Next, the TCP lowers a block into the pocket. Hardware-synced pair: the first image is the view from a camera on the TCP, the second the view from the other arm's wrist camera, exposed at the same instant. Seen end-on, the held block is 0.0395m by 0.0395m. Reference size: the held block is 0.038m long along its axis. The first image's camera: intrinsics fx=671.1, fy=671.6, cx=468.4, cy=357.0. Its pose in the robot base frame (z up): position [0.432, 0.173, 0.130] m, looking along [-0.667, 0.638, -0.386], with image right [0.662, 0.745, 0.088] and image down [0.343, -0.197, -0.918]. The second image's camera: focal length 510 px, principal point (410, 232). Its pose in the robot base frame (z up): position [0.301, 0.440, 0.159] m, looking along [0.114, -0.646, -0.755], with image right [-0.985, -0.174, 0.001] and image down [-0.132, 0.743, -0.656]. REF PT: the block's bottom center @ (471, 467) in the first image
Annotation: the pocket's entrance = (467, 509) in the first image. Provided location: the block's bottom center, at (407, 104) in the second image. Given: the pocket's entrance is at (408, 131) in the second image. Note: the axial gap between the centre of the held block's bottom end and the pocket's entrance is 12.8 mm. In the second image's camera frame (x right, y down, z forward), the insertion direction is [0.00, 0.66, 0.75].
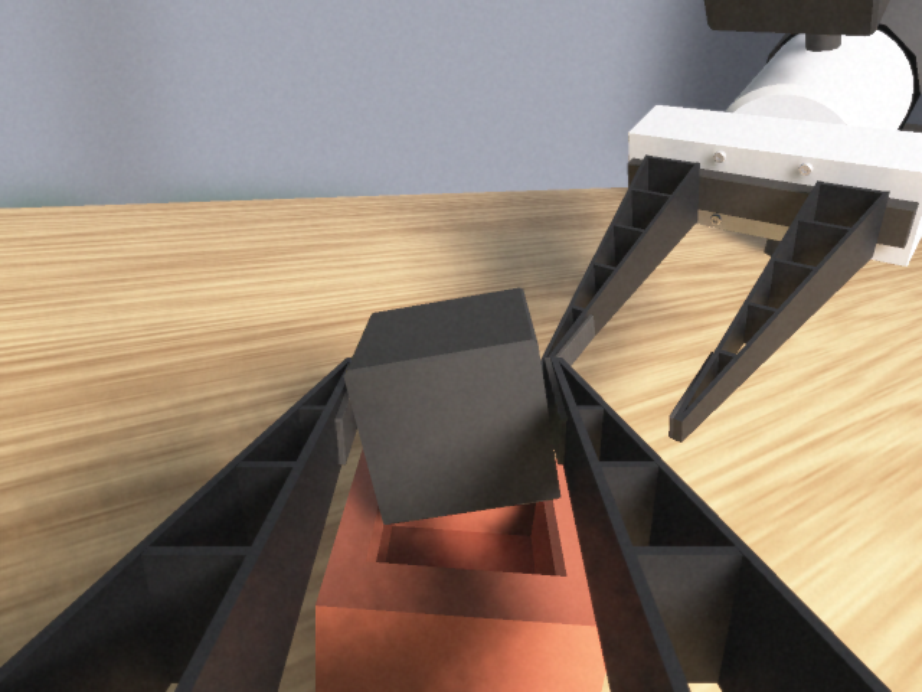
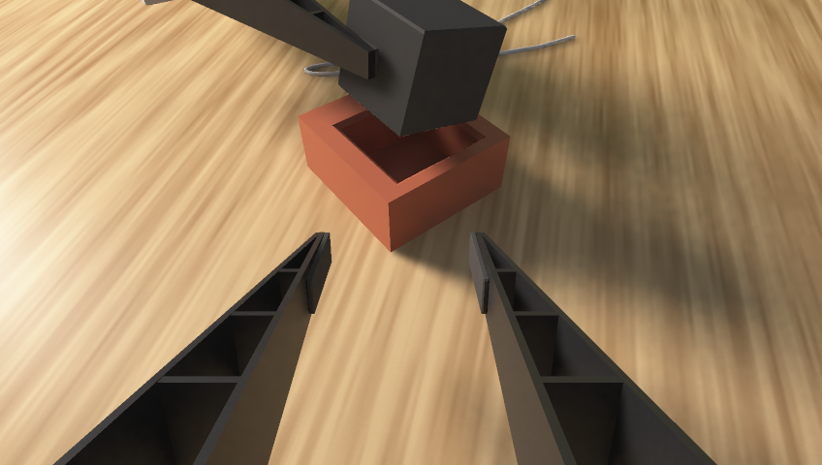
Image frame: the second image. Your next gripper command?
Swing the block's top 13 degrees to the left and 9 degrees toward the viewer, pivoting on its bottom. Then push it straight in.
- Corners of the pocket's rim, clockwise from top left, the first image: (395, 459), (540, 471), (557, 570), (376, 556)
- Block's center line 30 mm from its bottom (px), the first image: (449, 355)
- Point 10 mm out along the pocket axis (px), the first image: (471, 475)
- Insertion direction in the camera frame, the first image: [-0.09, 0.92, 0.39]
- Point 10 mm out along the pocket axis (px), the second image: (408, 110)
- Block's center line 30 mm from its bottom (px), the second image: (425, 27)
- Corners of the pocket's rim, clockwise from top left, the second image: (338, 125), (416, 90), (479, 136), (398, 179)
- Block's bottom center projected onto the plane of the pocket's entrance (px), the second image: (407, 130)
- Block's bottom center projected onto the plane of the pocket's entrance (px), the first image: (467, 510)
